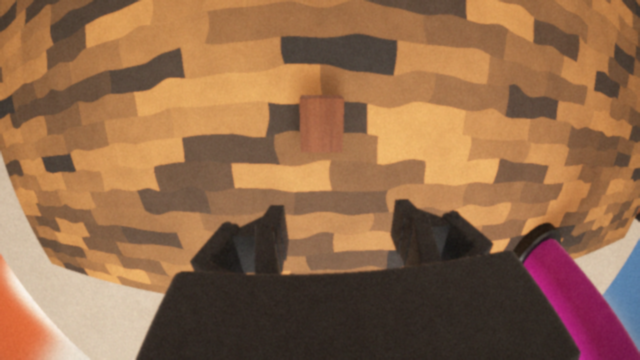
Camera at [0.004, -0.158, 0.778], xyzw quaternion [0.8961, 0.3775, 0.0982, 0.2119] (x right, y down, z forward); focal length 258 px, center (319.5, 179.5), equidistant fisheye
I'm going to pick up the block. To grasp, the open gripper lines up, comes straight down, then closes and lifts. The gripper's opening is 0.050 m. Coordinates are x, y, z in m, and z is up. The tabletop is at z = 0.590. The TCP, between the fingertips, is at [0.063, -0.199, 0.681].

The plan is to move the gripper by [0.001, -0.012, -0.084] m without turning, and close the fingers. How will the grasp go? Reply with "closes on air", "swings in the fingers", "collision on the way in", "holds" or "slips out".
closes on air
